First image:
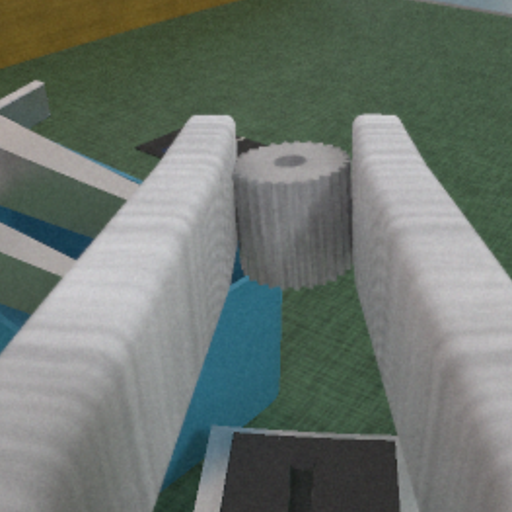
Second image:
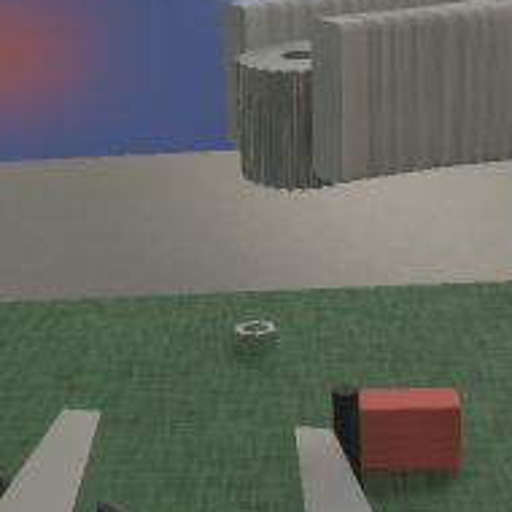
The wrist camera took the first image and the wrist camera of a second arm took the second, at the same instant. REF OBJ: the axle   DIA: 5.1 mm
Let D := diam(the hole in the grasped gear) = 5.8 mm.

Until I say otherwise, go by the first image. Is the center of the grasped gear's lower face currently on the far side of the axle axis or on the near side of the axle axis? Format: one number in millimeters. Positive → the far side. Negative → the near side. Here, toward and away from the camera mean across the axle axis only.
8.7

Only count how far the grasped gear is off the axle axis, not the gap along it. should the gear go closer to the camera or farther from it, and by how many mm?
closer to the camera, 8.7 mm

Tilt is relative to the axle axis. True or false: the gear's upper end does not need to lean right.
false

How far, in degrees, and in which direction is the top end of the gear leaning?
6° to the left

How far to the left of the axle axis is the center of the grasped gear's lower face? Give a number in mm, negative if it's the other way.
2.5

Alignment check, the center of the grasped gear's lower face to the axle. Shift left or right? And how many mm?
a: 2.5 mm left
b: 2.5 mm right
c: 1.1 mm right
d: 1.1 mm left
b
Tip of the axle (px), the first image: (302, 461)
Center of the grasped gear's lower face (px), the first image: (297, 261)
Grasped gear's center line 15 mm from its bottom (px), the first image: (291, 183)
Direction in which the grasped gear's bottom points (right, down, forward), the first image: [0.07, 0.95, 0.31]
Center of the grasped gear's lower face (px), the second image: (302, 169)
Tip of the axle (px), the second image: (345, 389)
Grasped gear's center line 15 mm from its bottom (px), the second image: (299, 80)
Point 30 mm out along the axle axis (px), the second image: (341, 228)
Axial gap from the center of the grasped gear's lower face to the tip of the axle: 42.0 mm
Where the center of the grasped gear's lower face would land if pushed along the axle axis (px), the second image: (311, 404)
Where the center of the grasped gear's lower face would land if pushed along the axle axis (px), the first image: (291, 430)

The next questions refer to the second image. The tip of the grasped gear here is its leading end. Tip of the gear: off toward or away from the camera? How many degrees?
Away, 7°

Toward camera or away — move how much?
6.7 mm away from the camera.
